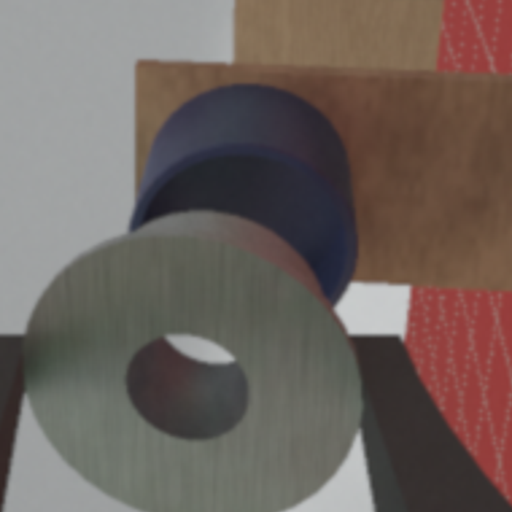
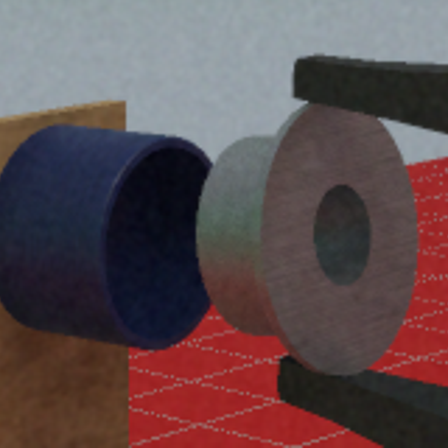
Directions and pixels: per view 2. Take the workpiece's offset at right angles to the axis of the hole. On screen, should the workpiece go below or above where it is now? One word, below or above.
below
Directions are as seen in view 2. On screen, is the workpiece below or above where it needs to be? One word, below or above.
above
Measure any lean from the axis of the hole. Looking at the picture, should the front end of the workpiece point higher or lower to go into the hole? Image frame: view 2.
higher
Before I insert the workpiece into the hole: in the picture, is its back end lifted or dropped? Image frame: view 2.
Lifted
